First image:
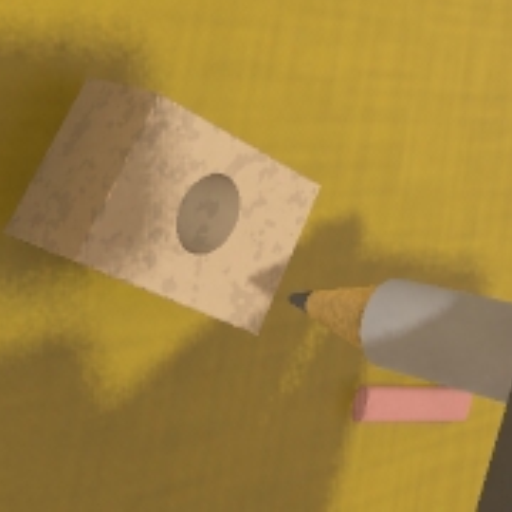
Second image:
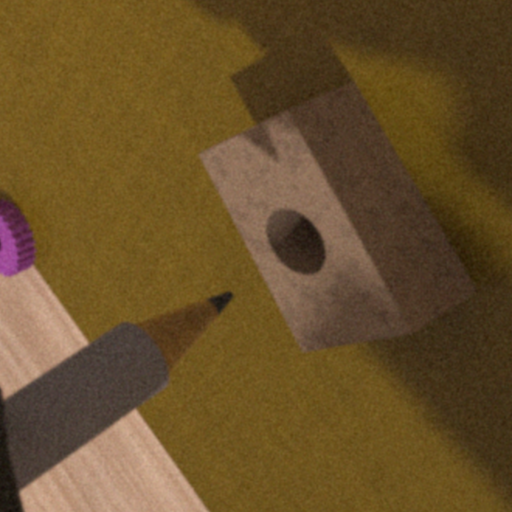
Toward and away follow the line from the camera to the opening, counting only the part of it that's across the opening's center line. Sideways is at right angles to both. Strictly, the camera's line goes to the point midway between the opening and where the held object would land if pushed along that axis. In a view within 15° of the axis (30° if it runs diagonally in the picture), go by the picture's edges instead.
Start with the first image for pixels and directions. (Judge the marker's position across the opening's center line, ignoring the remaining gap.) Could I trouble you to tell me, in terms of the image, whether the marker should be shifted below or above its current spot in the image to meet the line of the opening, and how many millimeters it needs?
Above, 8.3 mm
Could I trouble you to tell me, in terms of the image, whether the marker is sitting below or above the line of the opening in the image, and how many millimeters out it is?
Below, 8.3 mm
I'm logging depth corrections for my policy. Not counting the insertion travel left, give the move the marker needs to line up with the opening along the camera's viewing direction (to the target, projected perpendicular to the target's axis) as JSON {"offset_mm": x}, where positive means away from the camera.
{"offset_mm": 2.4}
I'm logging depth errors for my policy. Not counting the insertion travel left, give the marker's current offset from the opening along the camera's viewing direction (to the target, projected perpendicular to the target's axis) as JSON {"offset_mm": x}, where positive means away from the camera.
{"offset_mm": -2.4}
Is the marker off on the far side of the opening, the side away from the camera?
No
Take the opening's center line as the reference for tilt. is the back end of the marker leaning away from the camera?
no
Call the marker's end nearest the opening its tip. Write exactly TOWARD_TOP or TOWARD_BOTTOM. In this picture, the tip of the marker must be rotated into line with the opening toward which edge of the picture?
TOWARD_TOP
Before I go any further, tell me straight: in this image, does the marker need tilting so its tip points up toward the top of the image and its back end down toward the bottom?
Yes
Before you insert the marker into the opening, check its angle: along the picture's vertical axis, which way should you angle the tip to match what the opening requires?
Up
